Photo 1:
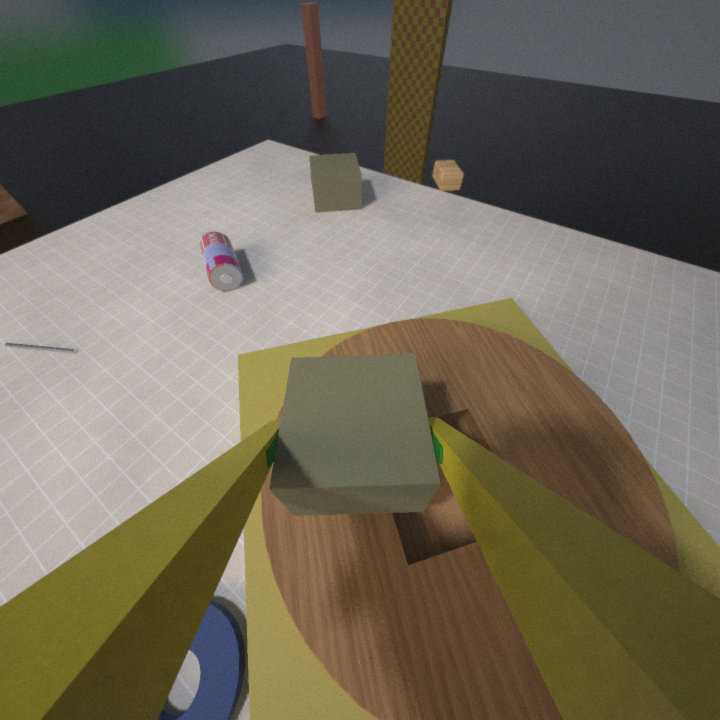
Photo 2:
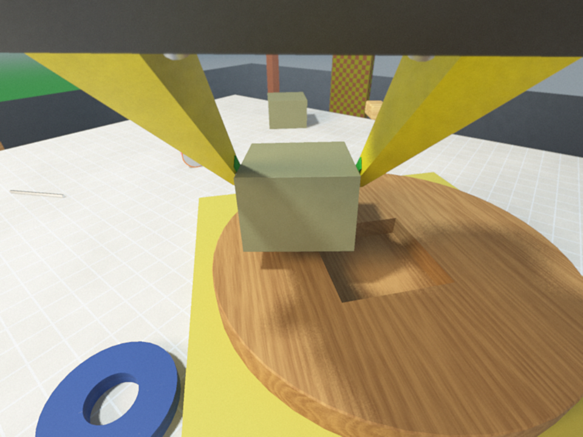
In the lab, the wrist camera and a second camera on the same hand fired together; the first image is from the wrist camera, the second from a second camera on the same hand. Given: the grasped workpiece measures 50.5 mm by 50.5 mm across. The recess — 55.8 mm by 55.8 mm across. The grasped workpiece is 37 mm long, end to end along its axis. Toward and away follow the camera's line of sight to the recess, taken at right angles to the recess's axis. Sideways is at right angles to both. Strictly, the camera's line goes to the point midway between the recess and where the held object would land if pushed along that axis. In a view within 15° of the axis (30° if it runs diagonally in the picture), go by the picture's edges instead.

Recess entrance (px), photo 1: (442, 475)

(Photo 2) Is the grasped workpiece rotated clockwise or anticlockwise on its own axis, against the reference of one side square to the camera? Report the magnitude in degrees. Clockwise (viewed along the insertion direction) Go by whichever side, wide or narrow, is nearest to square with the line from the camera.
Clockwise, 1.0 deg
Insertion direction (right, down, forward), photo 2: [0.01, 0.83, 0.56]
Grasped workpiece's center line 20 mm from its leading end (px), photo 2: (297, 189)
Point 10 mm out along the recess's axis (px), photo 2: (376, 237)
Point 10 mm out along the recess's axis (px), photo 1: (448, 469)
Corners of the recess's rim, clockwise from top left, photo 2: (308, 229), (396, 217), (455, 282), (341, 302)
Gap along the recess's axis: 12.4 mm
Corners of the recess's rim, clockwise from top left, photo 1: (368, 435), (468, 408), (530, 523), (408, 565)
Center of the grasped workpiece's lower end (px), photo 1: (357, 451)
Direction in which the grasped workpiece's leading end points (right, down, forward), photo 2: [0.03, 0.87, 0.49]

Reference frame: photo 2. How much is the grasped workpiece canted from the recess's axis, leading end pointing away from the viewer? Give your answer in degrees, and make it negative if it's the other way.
-4.0

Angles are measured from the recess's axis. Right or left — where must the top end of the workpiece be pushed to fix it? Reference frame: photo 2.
It must be pushed to the right.

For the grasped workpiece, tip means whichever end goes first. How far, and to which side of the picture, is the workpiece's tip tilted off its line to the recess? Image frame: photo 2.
2.0° to the right

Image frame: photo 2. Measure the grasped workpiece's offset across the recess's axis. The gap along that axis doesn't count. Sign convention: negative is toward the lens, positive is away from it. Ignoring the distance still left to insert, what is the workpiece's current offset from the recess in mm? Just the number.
2.4

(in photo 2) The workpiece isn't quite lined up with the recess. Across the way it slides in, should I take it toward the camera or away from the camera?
toward
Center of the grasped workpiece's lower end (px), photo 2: (298, 223)
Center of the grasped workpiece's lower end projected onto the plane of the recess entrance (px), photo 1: (357, 459)
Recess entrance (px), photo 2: (373, 253)
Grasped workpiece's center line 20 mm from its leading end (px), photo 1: (355, 431)
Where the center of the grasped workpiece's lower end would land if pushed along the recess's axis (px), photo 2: (298, 242)

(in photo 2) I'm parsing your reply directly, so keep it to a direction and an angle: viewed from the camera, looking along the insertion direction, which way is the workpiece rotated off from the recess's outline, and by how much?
clockwise 13.8°

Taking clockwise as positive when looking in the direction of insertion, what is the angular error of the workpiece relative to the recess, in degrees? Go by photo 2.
13.8°
